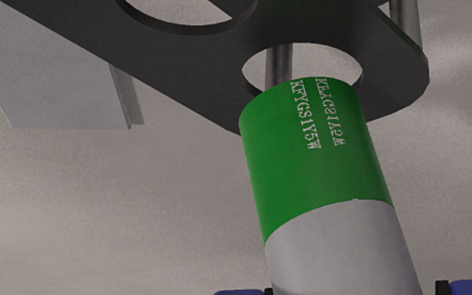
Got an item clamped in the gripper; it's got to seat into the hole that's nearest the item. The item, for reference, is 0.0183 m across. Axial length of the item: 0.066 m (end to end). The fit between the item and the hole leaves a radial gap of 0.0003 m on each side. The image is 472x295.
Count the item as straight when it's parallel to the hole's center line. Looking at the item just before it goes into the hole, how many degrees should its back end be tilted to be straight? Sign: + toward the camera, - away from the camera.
-2°

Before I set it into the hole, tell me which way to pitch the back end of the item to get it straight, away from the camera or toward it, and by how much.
Away from the camera by 2°

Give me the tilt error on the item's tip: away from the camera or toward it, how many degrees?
Away from the camera, 2°

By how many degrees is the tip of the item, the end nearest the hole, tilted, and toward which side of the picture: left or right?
13° to the left

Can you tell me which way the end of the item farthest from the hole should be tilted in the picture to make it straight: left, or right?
Left

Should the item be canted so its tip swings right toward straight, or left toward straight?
Right

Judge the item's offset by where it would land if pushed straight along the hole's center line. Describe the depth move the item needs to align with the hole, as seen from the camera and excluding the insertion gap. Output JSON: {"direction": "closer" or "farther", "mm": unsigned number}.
{"direction": "closer", "mm": 0.6}

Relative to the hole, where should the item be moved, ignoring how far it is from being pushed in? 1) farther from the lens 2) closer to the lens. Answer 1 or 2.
2
